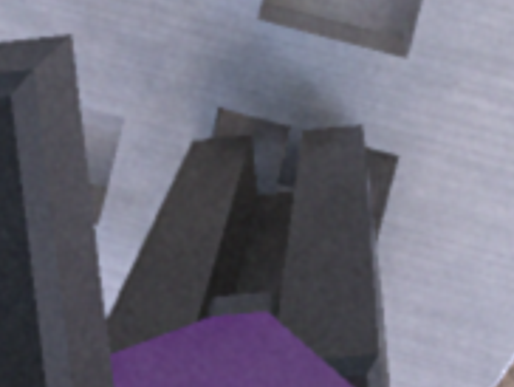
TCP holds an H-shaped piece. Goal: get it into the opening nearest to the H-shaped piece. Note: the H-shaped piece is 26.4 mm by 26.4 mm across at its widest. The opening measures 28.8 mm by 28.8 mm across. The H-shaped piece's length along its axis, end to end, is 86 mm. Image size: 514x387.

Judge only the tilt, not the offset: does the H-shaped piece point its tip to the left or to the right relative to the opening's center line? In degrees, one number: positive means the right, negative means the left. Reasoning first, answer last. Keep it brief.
Tip at (287, 215)
30 mm back along its center line: (277, 285)
If it were straight, that would be at (276, 288)
The difference has a component of 0.4 px to the right
At about 7.68 px/mm, that's 0.4 / 7.68 = 0.1 mm
Its tail end leans asin(0.1 / 30) = 0° that way
Answer: 0
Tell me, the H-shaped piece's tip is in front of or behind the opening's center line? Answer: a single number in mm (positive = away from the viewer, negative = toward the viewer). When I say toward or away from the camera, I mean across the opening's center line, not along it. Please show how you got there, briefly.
Tip at (287, 215), opening at (285, 219)
Gap along the axis ≈ 0.4 mm
Pushed straight in, it lands at (287, 214)
Its miss has a component of 5.8 px toward the viewer
Scale that way ≈ 6.35 px/mm
Offset = 5.8 / 6.35 = 0.9 mm
Answer: -0.9
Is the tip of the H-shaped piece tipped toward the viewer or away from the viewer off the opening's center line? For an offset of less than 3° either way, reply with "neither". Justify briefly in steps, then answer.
If it were straight, the H-shaped piece would be seen about 18° from end-on
It's seen about 17° from end-on
Its tail end leans 18 - 17 = 1° toward the viewer, so its tip points away from the viewer
Answer: neither
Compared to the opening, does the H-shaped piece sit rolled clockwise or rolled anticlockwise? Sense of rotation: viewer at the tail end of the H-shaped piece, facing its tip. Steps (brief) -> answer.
Across its tip, its midline runs from (210, 221) to (364, 208)
Matched to the opening, that would run from (212, 194) to (362, 235)
So it's rolled about 21° anticlockwise
Answer: anticlockwise
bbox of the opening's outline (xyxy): [174, 112, 399, 327]
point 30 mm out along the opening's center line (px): (274, 293)
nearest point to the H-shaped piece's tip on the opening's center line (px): (285, 220)
